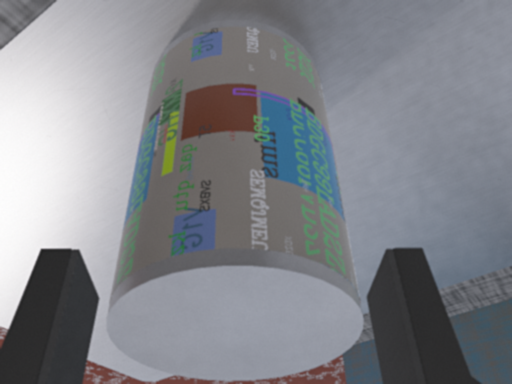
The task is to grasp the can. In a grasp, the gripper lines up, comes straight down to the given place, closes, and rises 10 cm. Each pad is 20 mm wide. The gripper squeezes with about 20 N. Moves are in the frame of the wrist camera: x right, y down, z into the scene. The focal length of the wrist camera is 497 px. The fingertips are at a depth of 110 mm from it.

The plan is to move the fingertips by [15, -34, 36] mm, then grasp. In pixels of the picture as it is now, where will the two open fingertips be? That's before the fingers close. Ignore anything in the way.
[181, 136] and [394, 138]

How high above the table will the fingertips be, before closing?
66 mm

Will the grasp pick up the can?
No.

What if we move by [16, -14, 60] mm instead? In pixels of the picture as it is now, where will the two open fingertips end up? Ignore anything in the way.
[195, 205] and [378, 205]

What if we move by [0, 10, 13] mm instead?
[108, 305] and [362, 304]

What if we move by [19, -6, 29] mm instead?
[193, 236] and [416, 237]

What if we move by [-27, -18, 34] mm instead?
[36, 192] and [255, 193]
